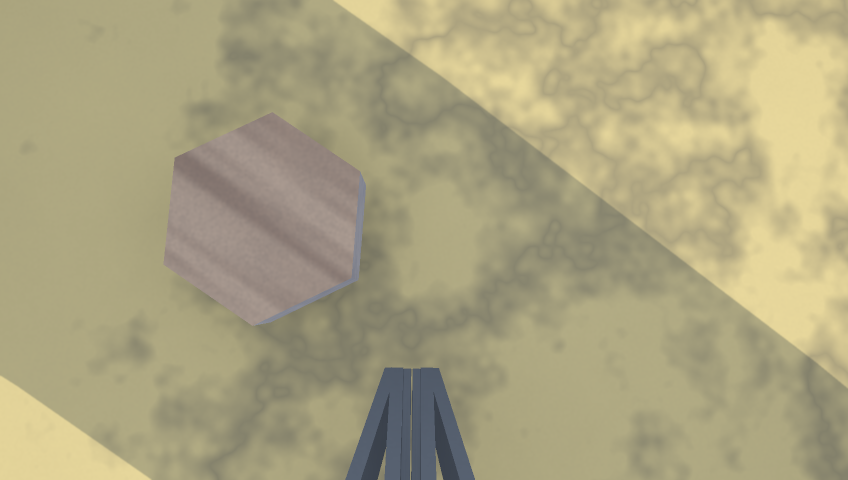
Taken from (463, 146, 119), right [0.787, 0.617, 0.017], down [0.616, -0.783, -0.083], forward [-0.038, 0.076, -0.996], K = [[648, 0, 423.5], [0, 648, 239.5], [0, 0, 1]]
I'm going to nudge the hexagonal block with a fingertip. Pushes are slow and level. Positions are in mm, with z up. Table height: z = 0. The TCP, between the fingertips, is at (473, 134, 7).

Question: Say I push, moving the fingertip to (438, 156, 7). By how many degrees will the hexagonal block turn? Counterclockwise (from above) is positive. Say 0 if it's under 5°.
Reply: 52

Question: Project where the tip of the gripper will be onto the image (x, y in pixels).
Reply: (333, 161)

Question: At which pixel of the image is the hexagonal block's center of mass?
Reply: (271, 222)
